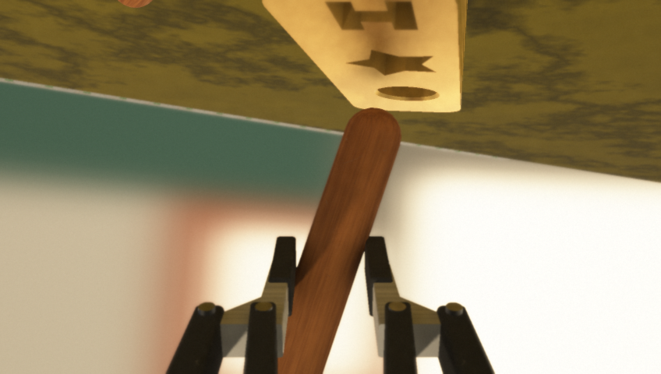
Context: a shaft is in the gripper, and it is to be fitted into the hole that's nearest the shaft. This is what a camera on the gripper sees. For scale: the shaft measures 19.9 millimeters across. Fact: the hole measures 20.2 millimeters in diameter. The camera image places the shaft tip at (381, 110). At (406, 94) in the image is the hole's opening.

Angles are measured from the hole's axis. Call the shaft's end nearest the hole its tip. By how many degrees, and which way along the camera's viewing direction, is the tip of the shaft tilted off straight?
5° away from the camera
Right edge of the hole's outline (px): (436, 95)
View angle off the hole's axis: 78°
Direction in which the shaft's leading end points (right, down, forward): [0.33, -0.94, 0.11]
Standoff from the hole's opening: 5.5 mm
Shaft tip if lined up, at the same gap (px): (405, 110)
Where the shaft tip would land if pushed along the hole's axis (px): (382, 94)
